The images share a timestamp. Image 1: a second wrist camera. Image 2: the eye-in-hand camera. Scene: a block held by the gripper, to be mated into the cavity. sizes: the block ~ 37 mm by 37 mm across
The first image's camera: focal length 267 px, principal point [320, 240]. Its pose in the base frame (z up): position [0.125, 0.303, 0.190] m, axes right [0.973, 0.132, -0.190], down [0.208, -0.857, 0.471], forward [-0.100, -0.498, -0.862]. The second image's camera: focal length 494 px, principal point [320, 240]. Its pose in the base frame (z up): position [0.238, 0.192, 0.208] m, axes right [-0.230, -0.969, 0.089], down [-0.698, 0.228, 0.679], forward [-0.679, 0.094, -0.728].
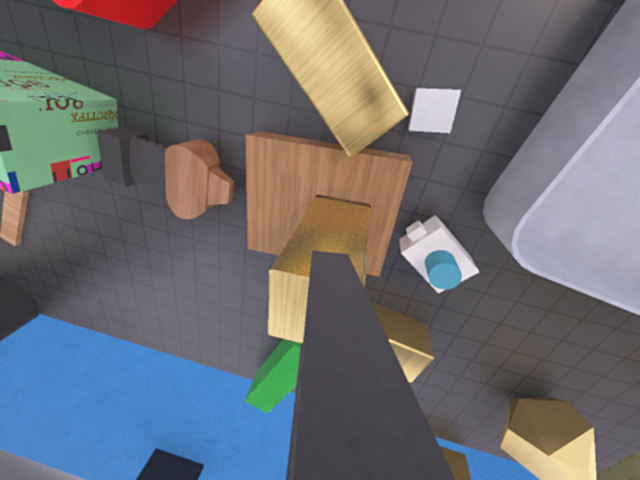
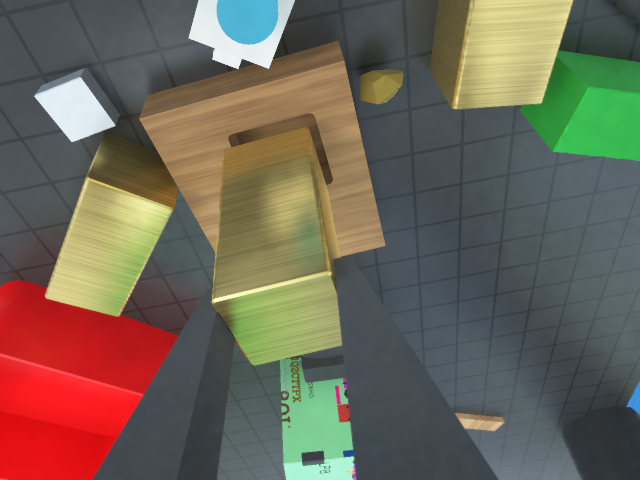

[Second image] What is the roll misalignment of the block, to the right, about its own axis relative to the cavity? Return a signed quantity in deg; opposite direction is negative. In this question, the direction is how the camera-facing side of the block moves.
0
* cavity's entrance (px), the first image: [338, 224]
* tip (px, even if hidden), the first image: [337, 227]
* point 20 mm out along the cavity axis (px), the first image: [334, 237]
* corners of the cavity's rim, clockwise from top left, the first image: [314, 193], [371, 204], [360, 253], [309, 242]
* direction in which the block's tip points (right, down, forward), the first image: [0.19, -0.48, 0.86]
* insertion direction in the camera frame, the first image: [0.19, -0.47, 0.86]
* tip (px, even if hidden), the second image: [278, 172]
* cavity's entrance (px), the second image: [282, 160]
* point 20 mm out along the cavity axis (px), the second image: [284, 187]
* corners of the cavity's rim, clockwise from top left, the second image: [226, 135], [313, 111], [334, 183], [256, 203]
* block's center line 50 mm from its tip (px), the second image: [283, 252]
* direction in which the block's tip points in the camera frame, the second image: [-0.10, -0.68, 0.73]
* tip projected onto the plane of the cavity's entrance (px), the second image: [277, 161]
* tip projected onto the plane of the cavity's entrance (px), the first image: [339, 221]
